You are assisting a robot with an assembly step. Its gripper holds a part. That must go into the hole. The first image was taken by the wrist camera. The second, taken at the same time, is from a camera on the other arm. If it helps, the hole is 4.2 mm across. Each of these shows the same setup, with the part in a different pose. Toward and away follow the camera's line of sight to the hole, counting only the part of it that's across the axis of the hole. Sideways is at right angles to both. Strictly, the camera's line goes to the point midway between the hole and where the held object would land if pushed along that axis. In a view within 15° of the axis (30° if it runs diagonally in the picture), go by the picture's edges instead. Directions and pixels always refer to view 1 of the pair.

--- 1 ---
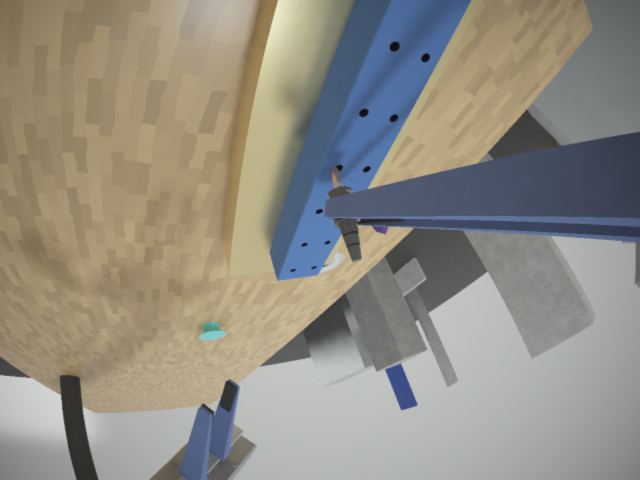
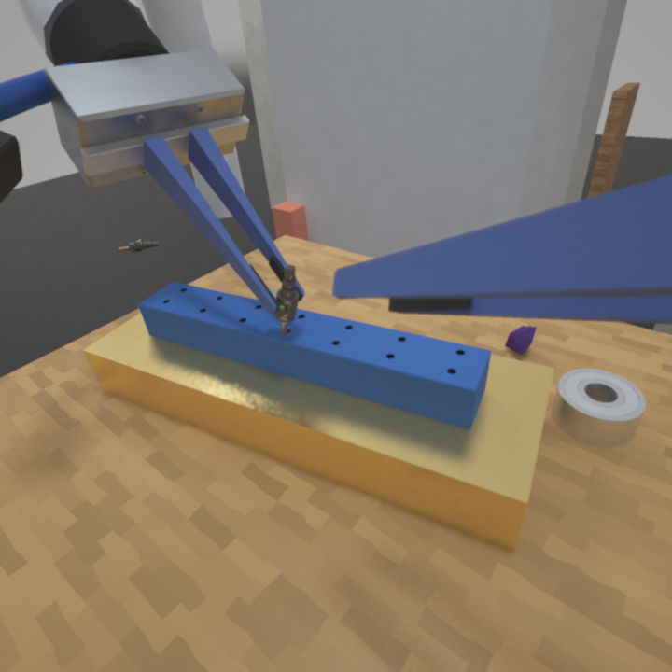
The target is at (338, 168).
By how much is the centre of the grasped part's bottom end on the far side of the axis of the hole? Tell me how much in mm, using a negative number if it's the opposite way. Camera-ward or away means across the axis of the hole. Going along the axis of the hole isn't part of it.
-2.2

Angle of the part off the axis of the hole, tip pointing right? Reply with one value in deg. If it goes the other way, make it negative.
11

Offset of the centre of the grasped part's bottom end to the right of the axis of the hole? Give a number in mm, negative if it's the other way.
-2.4

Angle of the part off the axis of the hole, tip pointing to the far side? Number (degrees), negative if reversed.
-12
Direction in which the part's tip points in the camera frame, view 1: [-0.21, -0.93, 0.29]

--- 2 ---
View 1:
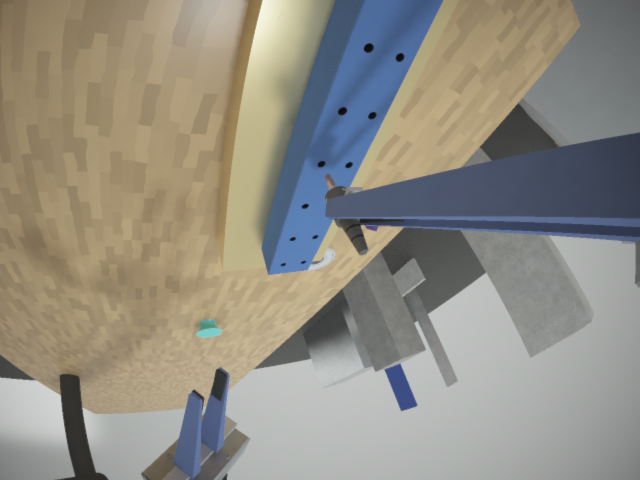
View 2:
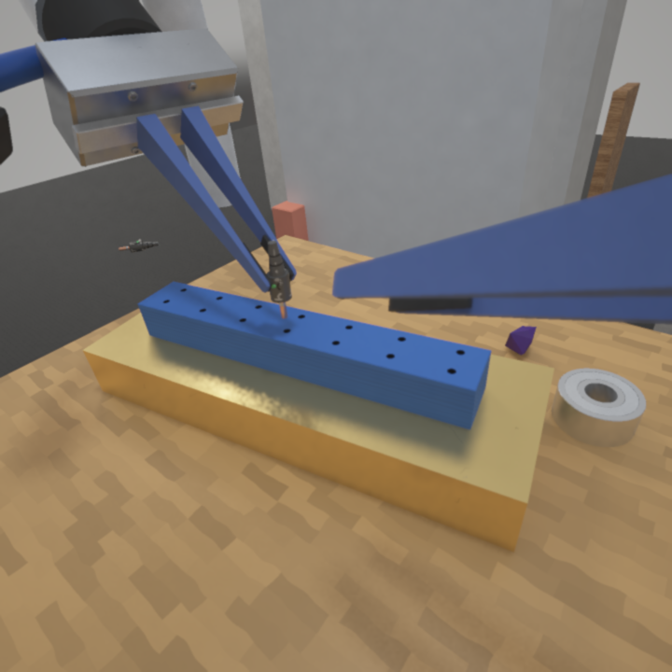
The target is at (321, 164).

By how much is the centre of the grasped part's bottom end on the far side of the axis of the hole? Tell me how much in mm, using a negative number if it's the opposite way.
0.0

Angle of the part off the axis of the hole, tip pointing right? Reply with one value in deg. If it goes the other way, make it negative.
0

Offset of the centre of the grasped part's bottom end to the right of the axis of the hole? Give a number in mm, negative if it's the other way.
0.0

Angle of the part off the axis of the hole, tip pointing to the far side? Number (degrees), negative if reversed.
0
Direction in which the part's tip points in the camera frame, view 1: [-0.31, -0.80, 0.51]

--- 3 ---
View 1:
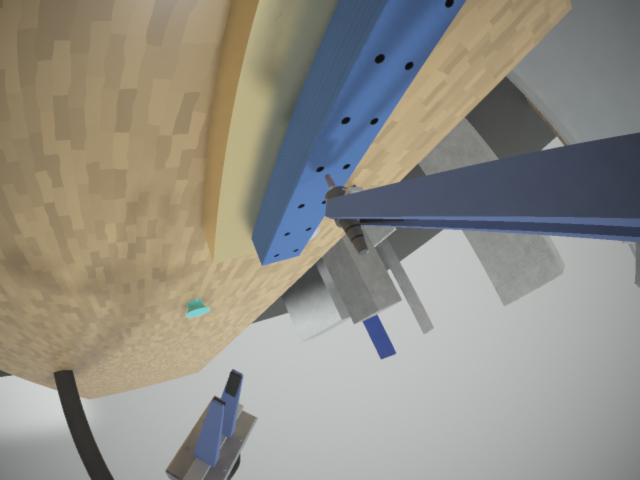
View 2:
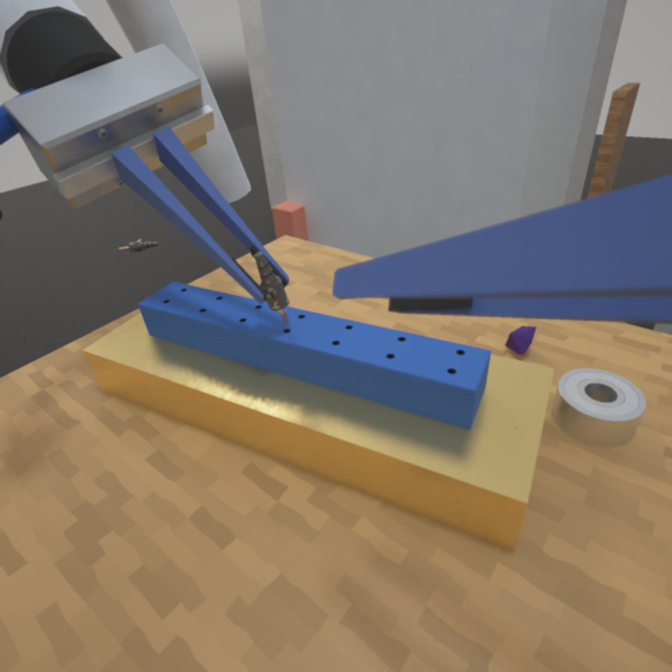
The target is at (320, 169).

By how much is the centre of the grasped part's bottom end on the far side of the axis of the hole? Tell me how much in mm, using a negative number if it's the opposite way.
0.9

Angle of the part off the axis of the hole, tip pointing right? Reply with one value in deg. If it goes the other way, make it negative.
2

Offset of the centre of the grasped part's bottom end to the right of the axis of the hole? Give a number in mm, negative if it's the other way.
1.4

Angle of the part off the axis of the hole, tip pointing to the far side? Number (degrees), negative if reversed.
12
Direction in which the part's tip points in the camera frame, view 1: [-0.31, -0.80, 0.51]

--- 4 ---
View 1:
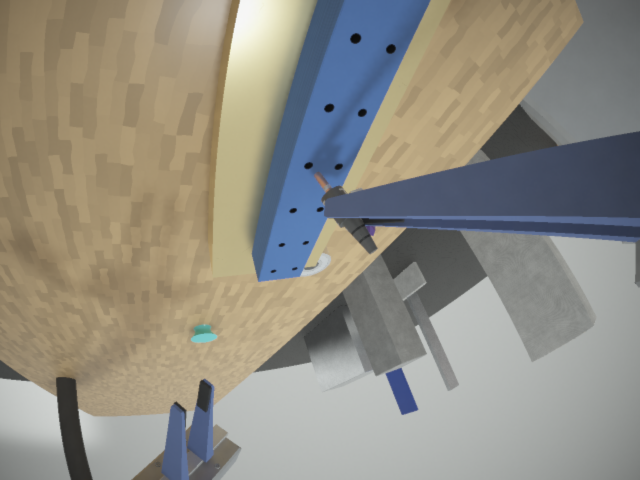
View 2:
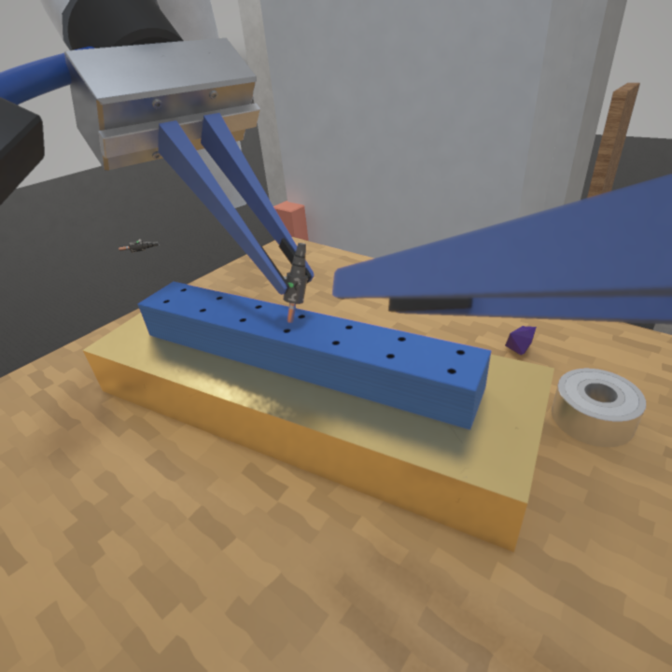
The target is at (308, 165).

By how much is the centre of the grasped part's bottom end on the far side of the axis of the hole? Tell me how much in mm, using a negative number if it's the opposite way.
2.5

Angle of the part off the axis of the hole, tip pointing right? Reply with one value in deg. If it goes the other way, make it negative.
-11

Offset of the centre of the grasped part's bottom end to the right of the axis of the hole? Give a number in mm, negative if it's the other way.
1.8

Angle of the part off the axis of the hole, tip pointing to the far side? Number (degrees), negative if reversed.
-16
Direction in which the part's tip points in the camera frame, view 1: [-0.54, -0.79, 0.27]

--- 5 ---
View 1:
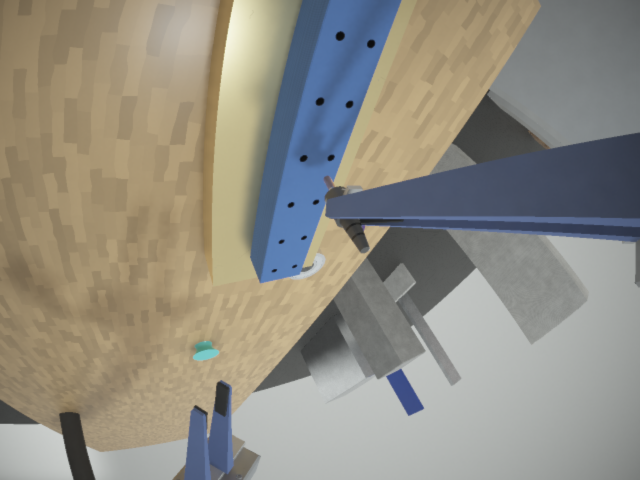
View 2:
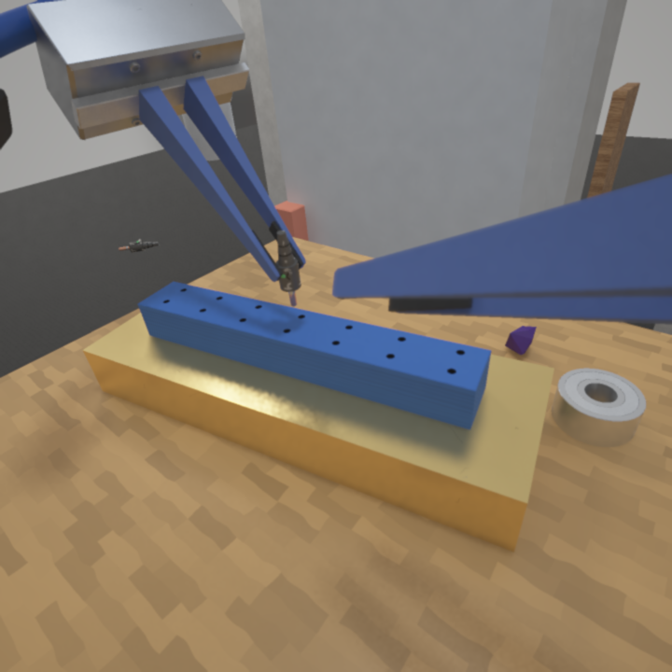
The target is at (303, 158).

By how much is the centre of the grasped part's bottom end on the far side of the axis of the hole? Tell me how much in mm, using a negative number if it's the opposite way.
6.5

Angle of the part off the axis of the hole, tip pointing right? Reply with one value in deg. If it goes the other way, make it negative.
5

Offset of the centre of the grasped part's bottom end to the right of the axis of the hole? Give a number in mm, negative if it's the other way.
3.5
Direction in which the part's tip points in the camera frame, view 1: [-0.33, -0.77, 0.55]
